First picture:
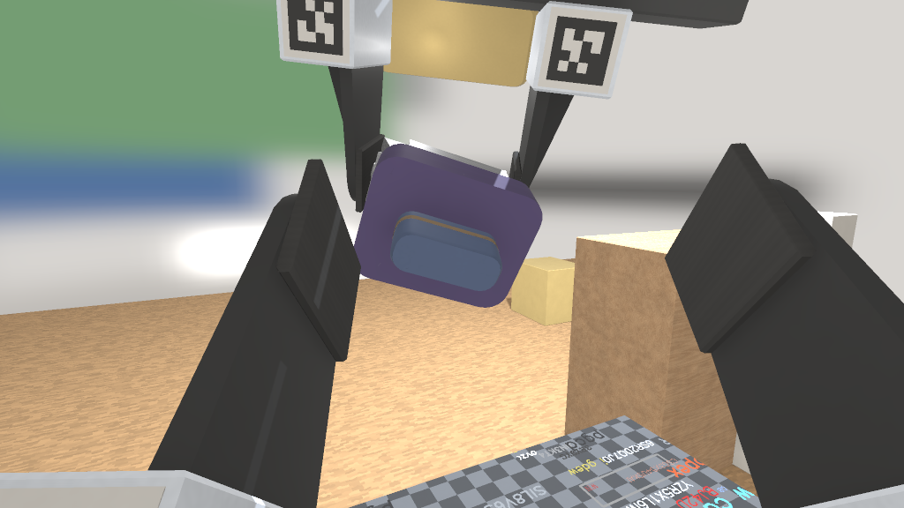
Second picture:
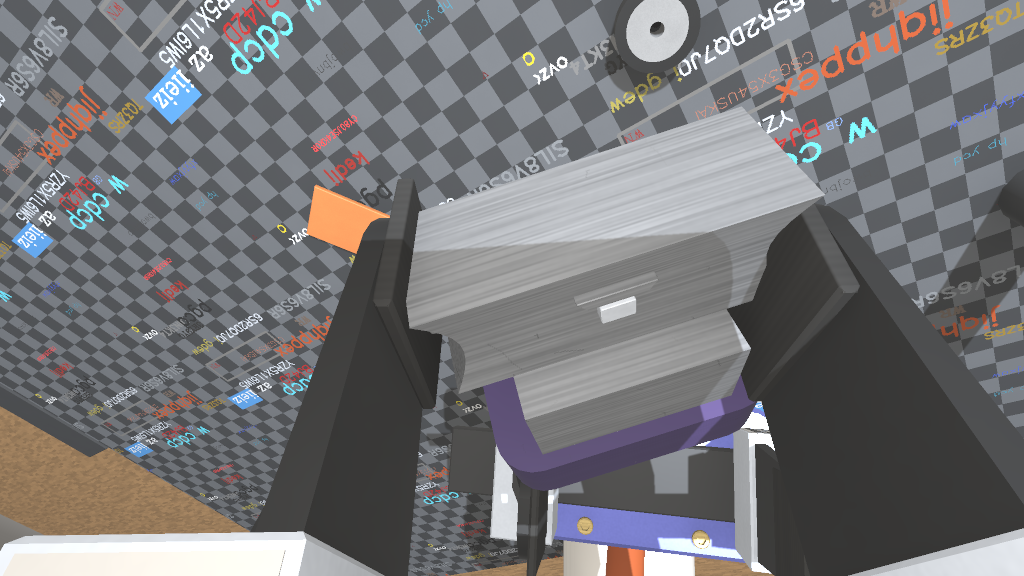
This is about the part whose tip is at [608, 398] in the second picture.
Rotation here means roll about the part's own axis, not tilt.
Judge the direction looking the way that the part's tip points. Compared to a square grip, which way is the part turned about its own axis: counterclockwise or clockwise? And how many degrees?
13° counterclockwise
